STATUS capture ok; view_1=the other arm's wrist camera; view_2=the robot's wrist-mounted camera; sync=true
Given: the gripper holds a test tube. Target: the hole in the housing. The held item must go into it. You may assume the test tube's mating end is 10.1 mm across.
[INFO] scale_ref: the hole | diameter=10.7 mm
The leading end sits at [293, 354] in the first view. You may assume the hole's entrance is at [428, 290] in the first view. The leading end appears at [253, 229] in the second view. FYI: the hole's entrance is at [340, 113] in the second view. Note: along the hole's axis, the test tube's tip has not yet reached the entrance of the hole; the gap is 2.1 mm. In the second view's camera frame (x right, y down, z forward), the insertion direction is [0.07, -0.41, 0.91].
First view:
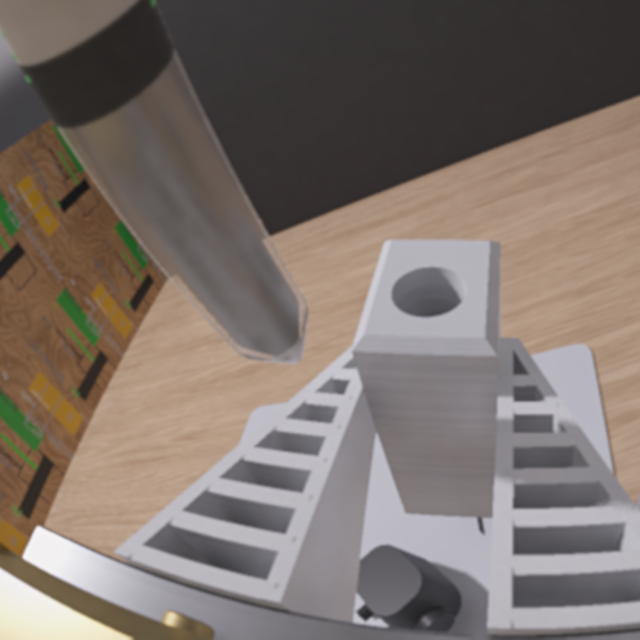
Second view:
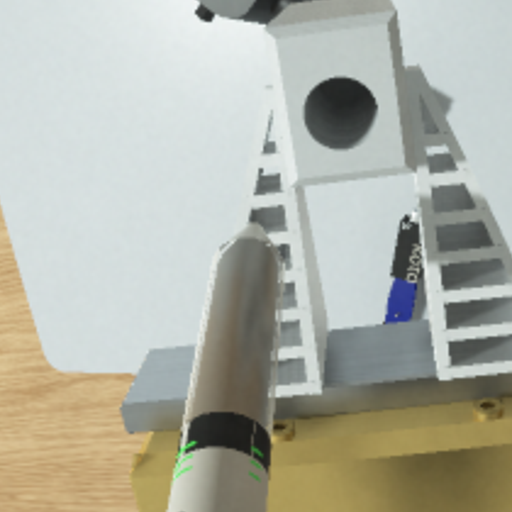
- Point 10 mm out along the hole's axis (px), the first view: [421, 232]
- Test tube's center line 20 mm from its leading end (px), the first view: [223, 261]
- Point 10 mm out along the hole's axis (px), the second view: [339, 128]
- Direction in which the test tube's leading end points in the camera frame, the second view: [0.04, -0.65, 0.76]
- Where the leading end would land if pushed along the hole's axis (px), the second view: [255, 225]
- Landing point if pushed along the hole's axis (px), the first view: [298, 365]
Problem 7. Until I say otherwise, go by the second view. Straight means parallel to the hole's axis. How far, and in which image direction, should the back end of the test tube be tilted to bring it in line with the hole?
6° to the left
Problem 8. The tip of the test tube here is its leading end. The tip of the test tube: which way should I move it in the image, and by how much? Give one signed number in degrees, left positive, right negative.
-6°
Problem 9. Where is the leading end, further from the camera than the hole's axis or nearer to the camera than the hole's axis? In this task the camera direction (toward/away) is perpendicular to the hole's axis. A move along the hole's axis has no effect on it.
Further
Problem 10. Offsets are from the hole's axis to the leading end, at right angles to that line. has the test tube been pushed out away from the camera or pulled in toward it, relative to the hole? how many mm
pushed out away from the camera, 19.6 mm
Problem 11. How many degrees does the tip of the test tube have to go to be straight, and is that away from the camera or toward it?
15°, away from the camera
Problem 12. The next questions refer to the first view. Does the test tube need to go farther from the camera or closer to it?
Farther from the camera, by 8.4 mm.
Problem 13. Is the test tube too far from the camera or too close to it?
Too close to the camera, by 8.4 mm.
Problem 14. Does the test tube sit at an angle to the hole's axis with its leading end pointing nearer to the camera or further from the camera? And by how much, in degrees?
15° further
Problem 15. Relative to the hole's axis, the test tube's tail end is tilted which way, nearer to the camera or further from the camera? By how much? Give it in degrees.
15° nearer
